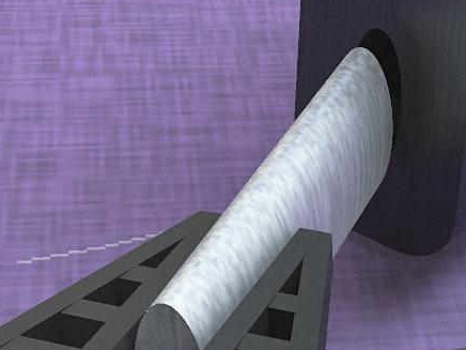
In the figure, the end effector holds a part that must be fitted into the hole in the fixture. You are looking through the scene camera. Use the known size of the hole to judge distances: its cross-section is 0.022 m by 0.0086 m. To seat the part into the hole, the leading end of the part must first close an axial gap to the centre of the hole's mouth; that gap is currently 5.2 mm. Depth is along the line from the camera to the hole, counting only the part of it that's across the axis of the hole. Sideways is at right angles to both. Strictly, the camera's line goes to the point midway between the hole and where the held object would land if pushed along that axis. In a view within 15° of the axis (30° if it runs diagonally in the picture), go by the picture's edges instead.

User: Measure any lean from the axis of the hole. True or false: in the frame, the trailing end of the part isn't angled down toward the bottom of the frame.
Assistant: False
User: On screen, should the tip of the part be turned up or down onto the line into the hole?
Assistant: down
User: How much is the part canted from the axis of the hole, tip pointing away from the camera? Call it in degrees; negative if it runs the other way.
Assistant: 12
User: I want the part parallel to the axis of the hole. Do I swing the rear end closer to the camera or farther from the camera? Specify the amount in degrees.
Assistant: 12° farther
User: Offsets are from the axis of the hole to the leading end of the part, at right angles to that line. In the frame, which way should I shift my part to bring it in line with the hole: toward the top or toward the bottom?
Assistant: top
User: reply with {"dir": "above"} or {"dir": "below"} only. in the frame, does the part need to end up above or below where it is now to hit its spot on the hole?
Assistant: {"dir": "above"}
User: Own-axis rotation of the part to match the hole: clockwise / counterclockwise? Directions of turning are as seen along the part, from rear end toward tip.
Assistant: Clockwise
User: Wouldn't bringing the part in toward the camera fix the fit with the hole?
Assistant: No
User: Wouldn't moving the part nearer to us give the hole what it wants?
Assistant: No
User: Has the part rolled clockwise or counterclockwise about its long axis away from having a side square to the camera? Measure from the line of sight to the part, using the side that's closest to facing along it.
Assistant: Counterclockwise
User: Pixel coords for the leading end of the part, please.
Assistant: [362, 122]
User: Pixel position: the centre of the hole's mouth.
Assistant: [374, 101]
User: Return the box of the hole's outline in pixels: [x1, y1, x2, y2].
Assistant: [347, 28, 401, 171]
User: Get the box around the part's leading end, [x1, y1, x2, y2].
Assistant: [332, 48, 392, 192]
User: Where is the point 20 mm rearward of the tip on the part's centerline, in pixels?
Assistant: [308, 199]
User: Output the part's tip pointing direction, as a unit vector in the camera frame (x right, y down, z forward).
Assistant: [0.35, -0.46, 0.82]
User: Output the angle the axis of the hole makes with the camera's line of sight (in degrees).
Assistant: 44
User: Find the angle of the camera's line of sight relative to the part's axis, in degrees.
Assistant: 34
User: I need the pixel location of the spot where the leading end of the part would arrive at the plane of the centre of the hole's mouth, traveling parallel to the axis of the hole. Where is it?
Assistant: [385, 106]
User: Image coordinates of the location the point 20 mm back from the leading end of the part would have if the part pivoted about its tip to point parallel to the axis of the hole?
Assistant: [267, 188]
